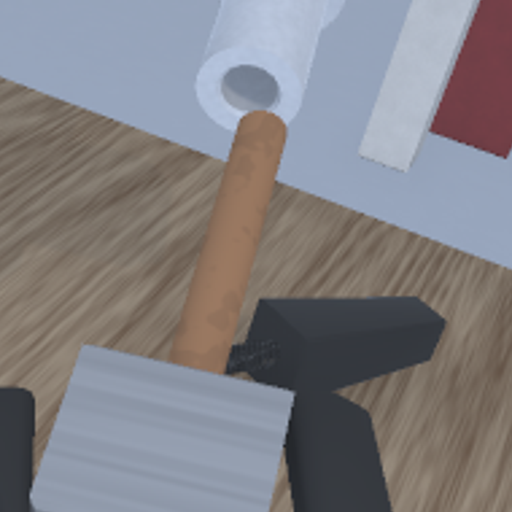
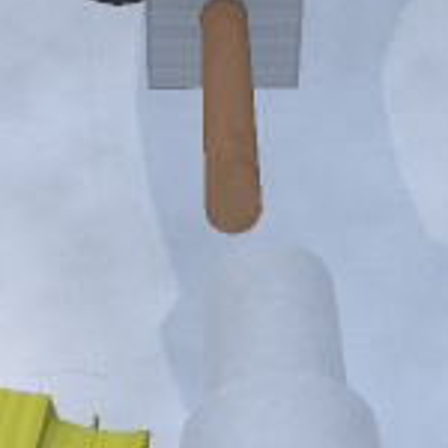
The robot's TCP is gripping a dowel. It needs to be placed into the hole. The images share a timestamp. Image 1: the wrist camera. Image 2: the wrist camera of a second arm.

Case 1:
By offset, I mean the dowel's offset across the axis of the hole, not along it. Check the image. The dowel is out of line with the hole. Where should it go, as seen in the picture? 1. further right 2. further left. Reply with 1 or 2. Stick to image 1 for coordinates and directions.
2

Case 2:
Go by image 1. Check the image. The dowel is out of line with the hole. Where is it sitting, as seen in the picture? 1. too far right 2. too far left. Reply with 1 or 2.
1

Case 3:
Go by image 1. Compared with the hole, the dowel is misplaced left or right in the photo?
Right

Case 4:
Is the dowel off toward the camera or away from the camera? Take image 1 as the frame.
toward the camera
